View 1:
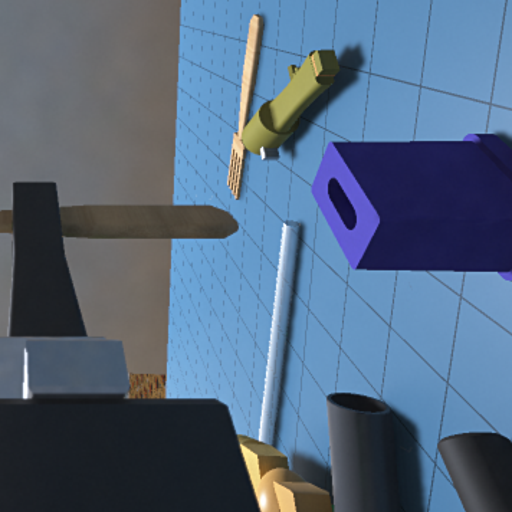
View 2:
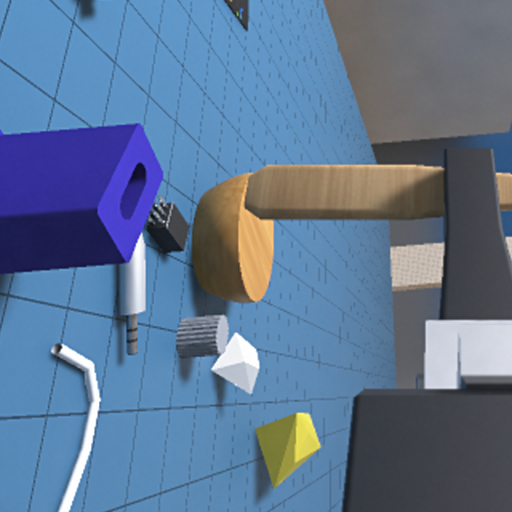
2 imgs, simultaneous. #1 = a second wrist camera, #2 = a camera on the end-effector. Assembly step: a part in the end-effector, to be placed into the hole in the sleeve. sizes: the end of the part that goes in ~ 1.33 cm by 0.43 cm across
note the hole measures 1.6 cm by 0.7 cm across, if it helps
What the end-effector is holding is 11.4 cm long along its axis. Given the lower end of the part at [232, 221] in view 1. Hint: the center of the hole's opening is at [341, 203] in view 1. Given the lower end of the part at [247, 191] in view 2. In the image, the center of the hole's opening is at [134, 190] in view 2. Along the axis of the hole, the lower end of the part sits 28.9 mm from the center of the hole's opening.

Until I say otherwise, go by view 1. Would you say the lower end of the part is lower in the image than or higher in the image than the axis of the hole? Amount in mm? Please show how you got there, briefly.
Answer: Leading end at [232, 221], hole at [341, 203]
Gap along the axis ≈ 28.9 mm
Pushed straight in, it lands at [348, 222]
Its miss has a component of 19.4 px down in the image
Scale that way ≈ 3.95 px/mm
Offset = 19.4 / 3.95 = 4.9 mm
Answer: lower, 4.9 mm
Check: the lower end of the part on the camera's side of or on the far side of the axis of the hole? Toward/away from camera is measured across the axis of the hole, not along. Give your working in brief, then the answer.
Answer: View 1: leading end at [232, 221], hole at [341, 203]
View 2: leading end at [247, 191], hole at [134, 190]
Let g be the gap along the axis, d the offset away from view 1's camera, and s the offset downward in view 1
s ≈ 4.9 mm
In view 1 it looks 24.8 mm out along the axis: 0.9 g + 0.44 d - 0.01 s = 24.8
In view 2 it looks 2.6 mm across the axis (down is positive): -1.0 d + 0.06 s = 2.6
Solving: g = 28.7 mm, d = -2.3 mm
Answer: camera's side
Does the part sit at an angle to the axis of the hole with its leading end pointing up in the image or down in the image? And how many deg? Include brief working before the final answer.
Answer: Leading end at [232, 221]
30 mm back along its center line: [117, 221]
If it were straight, that would be at [115, 220]
The difference has a component of 0.9 px down in the image
At about 3.88 px/mm, that's 0.9 / 3.88 = 0.2 mm
Its back end leans asin(0.2 / 30) = 0° that way
Answer: 0°
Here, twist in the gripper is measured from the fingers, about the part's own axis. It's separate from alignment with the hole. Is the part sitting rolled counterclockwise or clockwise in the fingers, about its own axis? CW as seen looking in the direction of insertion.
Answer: counterclockwise
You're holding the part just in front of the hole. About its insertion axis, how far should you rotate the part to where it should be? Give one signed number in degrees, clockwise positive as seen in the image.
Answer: +21°
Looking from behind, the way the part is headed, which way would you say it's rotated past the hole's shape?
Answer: Counterclockwise.
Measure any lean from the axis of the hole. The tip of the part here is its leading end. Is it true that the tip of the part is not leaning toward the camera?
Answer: Yes
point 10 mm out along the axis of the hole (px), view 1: [301, 202]
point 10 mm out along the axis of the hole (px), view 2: [175, 186]
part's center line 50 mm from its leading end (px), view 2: [460, 191]
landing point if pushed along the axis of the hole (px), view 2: [124, 202]
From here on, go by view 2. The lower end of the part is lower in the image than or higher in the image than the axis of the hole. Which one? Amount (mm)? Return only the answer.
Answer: lower, 2.6 mm
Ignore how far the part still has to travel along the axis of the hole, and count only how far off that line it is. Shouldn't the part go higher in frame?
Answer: Yes
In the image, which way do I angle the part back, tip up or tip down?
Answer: Tip down
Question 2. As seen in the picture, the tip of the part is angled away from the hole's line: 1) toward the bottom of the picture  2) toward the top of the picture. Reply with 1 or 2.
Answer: 2
